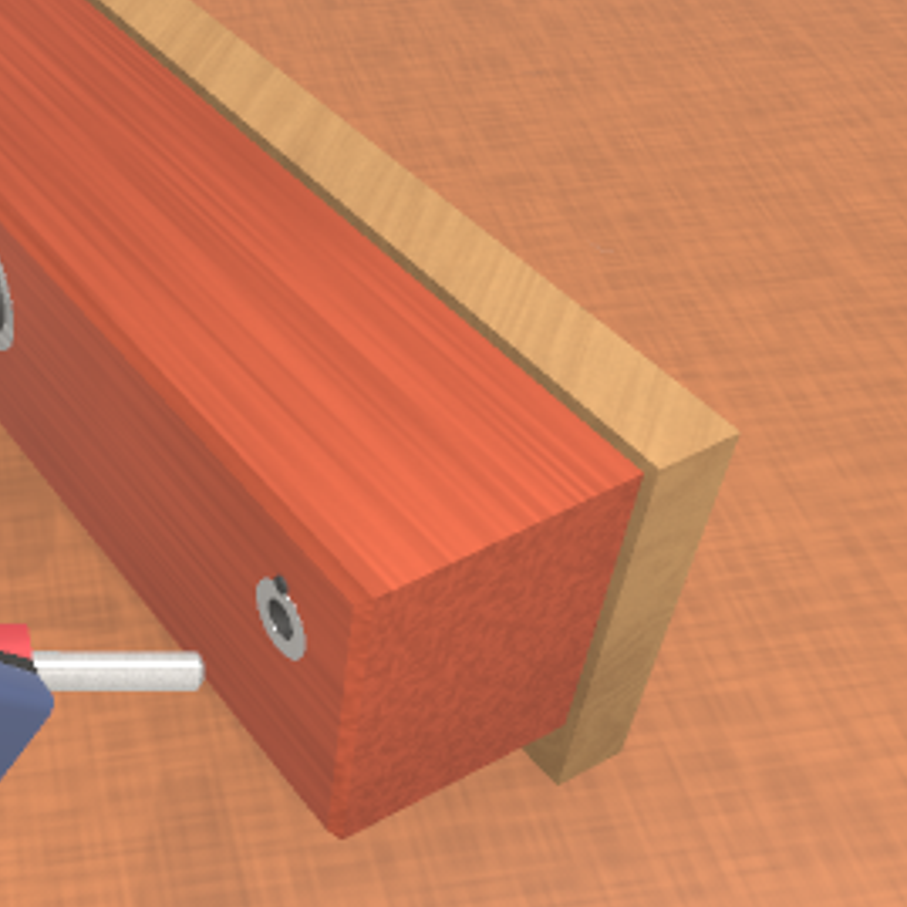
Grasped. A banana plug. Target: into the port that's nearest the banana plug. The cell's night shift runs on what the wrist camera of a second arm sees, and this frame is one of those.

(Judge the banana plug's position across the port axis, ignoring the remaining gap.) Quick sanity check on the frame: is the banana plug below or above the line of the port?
Below
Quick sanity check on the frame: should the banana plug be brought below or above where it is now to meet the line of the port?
Above
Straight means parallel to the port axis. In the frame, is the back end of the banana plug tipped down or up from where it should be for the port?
up
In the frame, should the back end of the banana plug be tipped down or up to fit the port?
down
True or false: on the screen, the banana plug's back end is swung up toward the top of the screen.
True
